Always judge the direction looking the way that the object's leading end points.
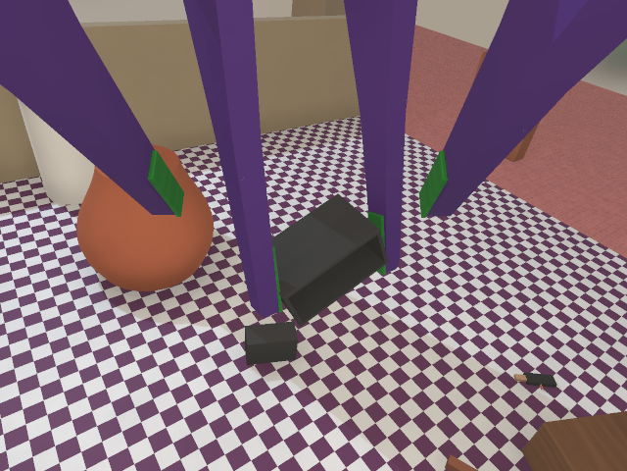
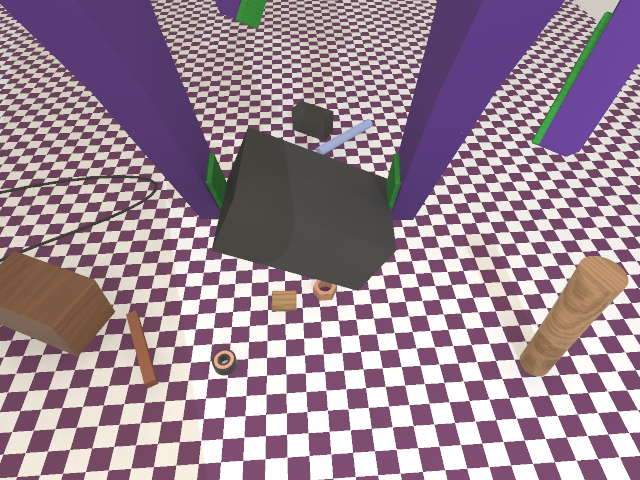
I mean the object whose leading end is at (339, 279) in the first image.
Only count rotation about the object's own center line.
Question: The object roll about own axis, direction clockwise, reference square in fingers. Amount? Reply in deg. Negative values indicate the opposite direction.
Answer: 25
